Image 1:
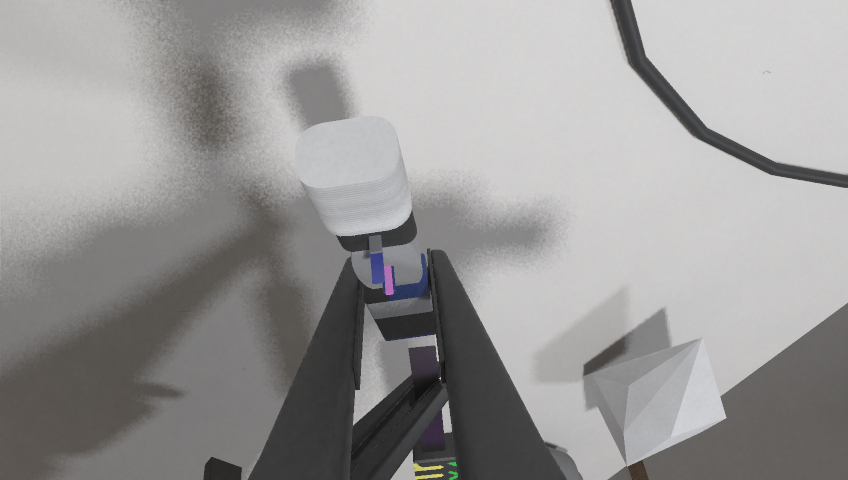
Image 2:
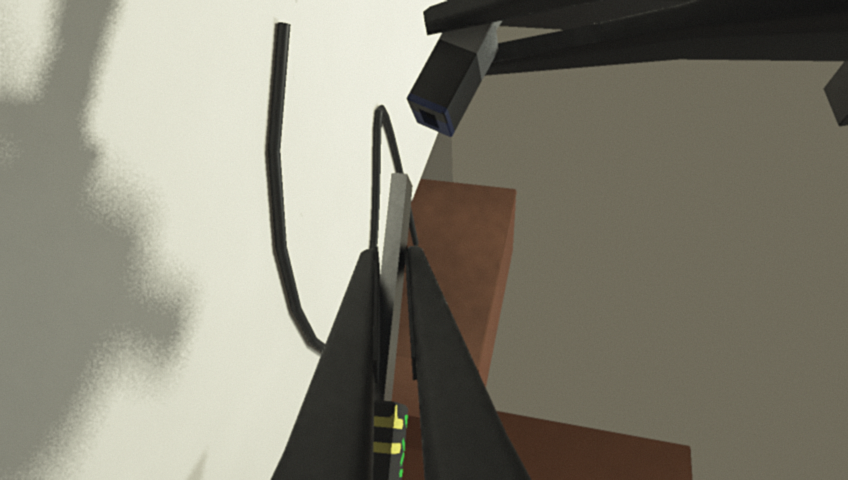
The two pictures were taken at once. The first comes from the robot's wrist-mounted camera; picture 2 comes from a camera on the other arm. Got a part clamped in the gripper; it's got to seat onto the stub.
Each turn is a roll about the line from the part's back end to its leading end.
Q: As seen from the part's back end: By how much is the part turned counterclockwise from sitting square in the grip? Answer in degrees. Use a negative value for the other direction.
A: 2
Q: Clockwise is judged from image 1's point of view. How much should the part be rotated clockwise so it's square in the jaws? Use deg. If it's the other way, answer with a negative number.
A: 2
